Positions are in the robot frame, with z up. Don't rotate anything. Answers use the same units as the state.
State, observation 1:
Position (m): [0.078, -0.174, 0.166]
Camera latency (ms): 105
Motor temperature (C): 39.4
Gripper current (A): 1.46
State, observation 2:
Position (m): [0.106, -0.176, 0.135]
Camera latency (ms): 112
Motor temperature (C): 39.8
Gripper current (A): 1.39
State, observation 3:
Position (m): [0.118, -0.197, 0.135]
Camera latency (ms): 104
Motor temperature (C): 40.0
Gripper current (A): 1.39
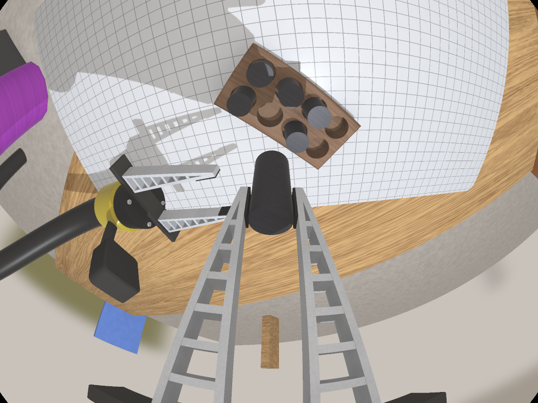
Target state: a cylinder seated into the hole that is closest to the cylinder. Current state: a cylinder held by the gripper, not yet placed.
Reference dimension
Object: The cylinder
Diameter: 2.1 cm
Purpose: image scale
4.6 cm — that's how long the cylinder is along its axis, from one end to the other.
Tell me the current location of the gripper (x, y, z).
[0.118, -0.197, 0.135]
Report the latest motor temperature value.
40.0 C
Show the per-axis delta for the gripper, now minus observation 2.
[0.012, -0.021, 0.000]
